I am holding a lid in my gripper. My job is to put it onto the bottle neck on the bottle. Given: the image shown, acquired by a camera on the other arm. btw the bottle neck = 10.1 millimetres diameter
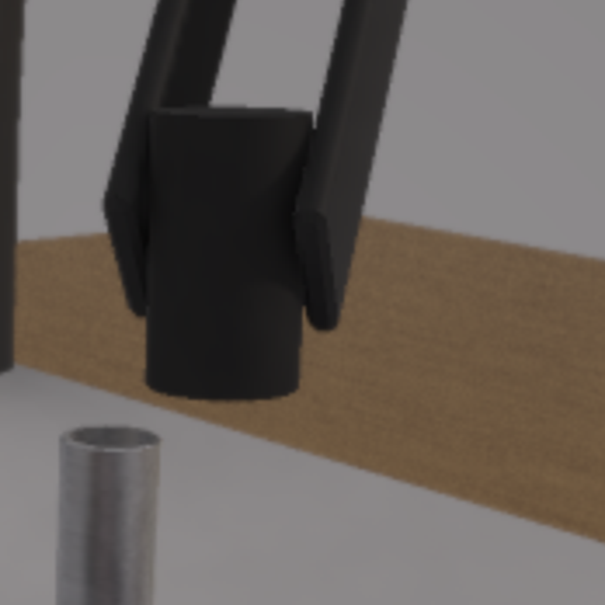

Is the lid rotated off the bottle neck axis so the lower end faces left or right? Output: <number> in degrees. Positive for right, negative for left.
1
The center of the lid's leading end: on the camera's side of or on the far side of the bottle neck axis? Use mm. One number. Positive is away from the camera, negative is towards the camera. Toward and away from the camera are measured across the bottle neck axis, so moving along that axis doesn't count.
20.6
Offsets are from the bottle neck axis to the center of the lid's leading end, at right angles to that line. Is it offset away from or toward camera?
Away
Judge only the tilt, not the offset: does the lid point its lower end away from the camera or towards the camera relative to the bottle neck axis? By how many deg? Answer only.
towards, 2°
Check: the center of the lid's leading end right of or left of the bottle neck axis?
right
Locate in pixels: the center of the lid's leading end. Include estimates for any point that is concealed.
(221, 387)
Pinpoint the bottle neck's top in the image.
(110, 436)
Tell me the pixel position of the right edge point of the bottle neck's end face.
(161, 438)
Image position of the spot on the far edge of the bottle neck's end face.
(112, 424)
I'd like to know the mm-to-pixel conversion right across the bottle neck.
10.1
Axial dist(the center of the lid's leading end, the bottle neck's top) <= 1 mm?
yes
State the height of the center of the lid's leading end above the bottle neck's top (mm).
0.8 mm
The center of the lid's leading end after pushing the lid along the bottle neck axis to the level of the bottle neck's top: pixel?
(221, 394)
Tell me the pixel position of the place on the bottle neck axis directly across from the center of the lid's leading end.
(110, 429)
